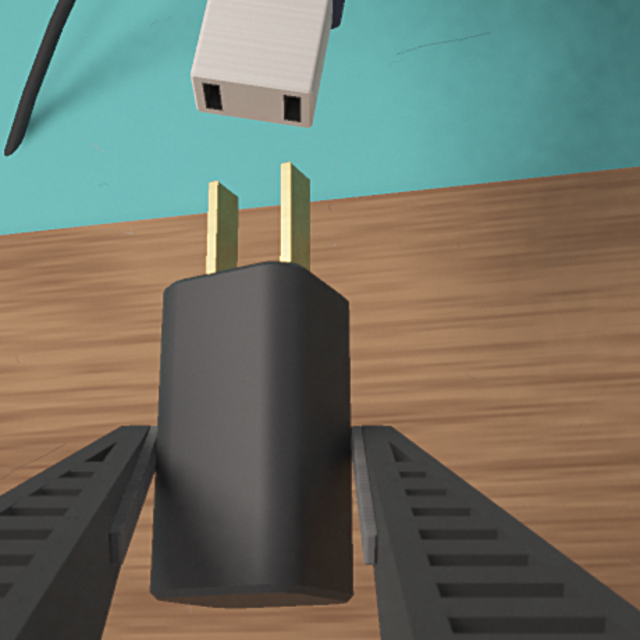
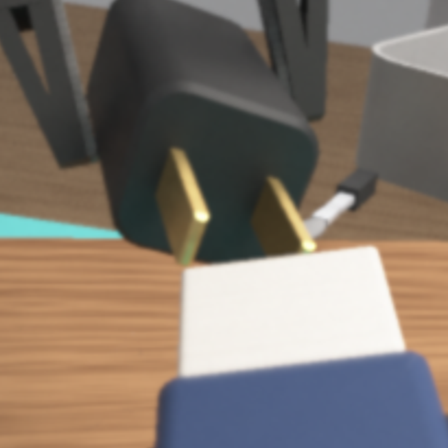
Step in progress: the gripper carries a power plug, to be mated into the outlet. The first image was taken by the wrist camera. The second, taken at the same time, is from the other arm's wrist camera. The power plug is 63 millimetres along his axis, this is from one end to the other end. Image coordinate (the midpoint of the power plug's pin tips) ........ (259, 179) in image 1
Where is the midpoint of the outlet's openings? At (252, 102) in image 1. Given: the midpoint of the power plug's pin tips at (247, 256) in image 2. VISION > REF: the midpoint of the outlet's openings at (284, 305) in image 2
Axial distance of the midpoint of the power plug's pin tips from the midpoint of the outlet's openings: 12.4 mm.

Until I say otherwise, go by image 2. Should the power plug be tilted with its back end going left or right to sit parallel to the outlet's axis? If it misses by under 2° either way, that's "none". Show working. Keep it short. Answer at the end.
Leading end at (247, 256)
50 mm back along its center line: (180, 101)
If it were straight, that would be at (236, 94)
The difference has a component of 56.4 px left
At about 6.72 px/mm, that's 56.4 / 6.72 = 8.4 mm
Its back end leans asin(8.4 / 50) = 10° that way, so its leading end points right
Answer: right
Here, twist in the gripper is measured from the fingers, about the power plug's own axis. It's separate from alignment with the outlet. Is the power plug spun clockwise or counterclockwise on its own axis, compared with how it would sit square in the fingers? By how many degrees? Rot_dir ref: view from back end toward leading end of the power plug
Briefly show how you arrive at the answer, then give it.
Across its leading end, its midline runs from (186, 240) to (305, 271)
Square in the fingers, that would run from (183, 269) to (309, 243)
So it's rolled about 28° counterclockwise
Answer: counterclockwise, 28°
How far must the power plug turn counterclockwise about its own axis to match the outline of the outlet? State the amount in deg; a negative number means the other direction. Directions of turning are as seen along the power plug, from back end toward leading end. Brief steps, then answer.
Across its leading end, its midline runs from (186, 240) to (305, 271)
Matched to the outlet, that would run from (183, 269) to (309, 243)
So it's rolled about 28° counterclockwise
Answer: -28
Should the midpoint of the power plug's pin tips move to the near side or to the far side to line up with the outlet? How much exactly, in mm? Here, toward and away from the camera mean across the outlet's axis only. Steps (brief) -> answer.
Image 2: leading end at (247, 256), outlet at (284, 305)
Image 1: leading end at (259, 179), outlet at (252, 102)
Let g be the gap along the axis, d the offset away from image 2's camera, and s the offset to the right in image 2
s ≈ -3.3 mm
In image 2 it looks 5.8 mm out along the axis: 0.52 g - 0.85 d - 0.03 s = 5.8
In image 1 it looks 10.9 mm out along the axis: 0.86 g + 0.5 d + 0.09 s = 10.9
Solving: g = 12.5 mm, d = 0.9 mm
Answer: near side, 0.9 mm
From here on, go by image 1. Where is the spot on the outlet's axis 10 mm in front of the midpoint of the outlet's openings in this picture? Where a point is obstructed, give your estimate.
(240, 159)
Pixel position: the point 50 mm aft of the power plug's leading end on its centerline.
(254, 503)
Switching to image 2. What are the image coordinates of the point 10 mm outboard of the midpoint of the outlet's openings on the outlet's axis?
(278, 256)
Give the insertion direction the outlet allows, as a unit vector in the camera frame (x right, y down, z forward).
[0.07, 0.64, -0.77]
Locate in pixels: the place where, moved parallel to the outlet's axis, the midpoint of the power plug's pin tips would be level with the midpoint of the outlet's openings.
(251, 316)
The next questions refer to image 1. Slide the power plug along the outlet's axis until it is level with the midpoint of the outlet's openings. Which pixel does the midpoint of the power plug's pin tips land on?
(273, 108)
